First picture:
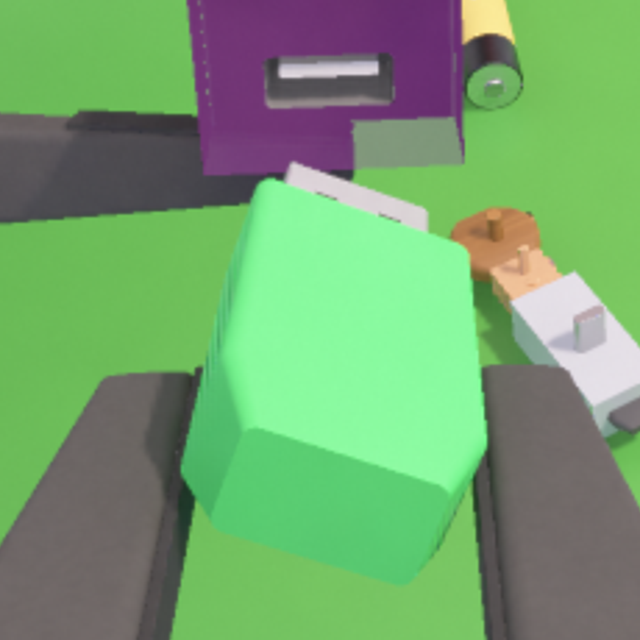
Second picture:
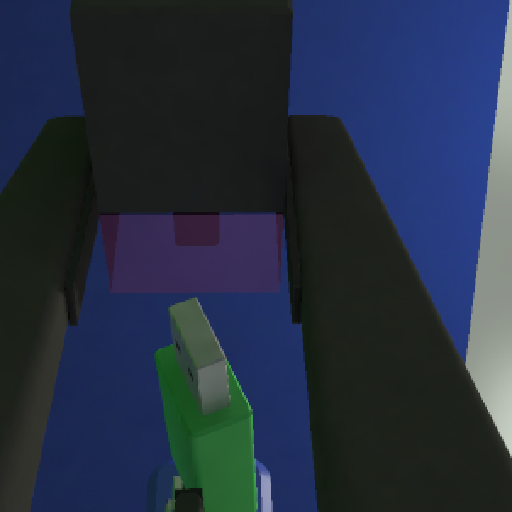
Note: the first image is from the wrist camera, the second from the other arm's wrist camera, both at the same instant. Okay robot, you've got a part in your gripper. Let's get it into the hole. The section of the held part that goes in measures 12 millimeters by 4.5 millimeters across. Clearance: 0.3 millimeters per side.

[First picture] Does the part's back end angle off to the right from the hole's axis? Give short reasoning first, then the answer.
Tip at [350, 208]
30 mm back along its center line: [339, 374]
If it were straight, that would be at [357, 389]
The difference has a component of 17.7 px to the left
At about 14.96 px/mm, that's 17.7 / 14.96 = 1.2 mm
Its back end leans asin(1.2 / 30) = 2° that way, so its tip points to the right
Answer: No

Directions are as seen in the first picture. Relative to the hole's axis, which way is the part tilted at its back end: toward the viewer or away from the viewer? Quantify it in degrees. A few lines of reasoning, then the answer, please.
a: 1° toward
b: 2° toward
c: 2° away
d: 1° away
If it were straight, the part would be seen about 24° from end-on
It's seen about 22° from end-on
Its back end leans 24 - 22 = 2° toward the viewer, so its tip points away from the viewer
Answer: b

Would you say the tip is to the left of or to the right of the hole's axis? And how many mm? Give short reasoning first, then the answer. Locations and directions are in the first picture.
Tip at [350, 208], hole at [329, 81]
Gap along the axis ≈ 28.4 mm
Pushed straight in, it lands at [346, 91]
Its miss has a component of 16.5 px to the right
Scale that way ≈ 10.21 px/mm
Offset = 16.5 / 10.21 = 1.6 mm
Answer: 1.6 mm right

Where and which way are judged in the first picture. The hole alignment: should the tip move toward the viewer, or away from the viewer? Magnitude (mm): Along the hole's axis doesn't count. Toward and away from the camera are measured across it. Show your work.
The first picture: tip at [350, 208], hole at [329, 81]
The second picture: tip at [196, 331], hole at [198, 205]
Let g be the gap along the axis, d the offset away from the first picture's camera, and s the offset to the right in the first picture
s ≈ 1.6 mm
In the first picture it looks 10.4 mm out along the axis: 0.33 g + 0.94 d - 0.01 s = 10.4
In the second picture it looks 17.8 mm out along the axis: 0.67 g - 0.02 d - 0.74 s = 17.8
Solving: g = 28.4 mm, d = 1.1 mm
Answer: 1.1 mm toward

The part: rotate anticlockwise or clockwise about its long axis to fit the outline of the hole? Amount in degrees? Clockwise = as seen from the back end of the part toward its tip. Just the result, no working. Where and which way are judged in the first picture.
22° anticlockwise

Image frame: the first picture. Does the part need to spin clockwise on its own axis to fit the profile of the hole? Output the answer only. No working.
No

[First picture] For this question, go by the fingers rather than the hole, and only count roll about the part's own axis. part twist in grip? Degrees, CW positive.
+21°
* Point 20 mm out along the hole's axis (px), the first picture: [330, 158]
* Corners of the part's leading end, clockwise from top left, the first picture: [290, 160], [427, 208], [408, 255], [273, 208]
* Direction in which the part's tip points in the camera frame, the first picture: [-0.02, -0.46, 0.89]
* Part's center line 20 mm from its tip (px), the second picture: [205, 410]
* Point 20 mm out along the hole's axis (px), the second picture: [202, 304]
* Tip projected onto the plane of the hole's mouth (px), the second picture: [189, 195]

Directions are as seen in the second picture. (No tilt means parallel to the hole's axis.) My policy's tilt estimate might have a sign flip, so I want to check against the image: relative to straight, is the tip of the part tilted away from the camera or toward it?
The tip is tilted away from the camera.

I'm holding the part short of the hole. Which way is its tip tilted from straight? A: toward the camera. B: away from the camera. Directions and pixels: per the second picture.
B
